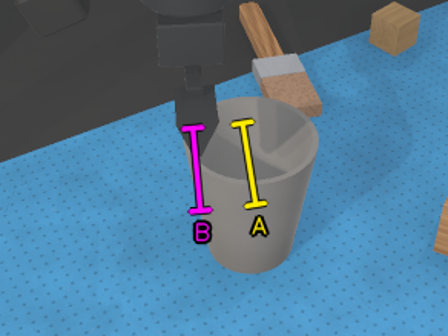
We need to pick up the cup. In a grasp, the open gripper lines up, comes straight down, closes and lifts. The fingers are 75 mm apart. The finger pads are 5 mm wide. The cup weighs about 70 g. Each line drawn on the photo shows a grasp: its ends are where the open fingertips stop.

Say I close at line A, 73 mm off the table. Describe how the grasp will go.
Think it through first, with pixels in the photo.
Open fingertips: (242, 123) and (255, 204)
Way in: a finger hits the cup at (239, 99).
Answer: A finger hits the cup on the way in.
